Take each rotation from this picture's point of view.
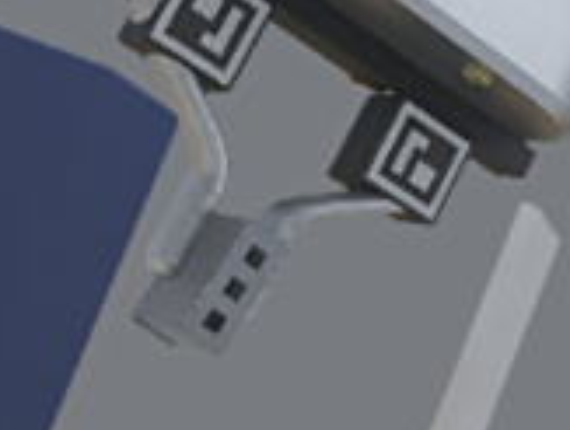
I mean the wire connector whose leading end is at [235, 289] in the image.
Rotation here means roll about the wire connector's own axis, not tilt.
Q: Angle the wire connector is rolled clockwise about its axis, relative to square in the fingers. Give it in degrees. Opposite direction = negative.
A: 5.0
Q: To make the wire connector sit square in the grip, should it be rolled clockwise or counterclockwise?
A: Counterclockwise
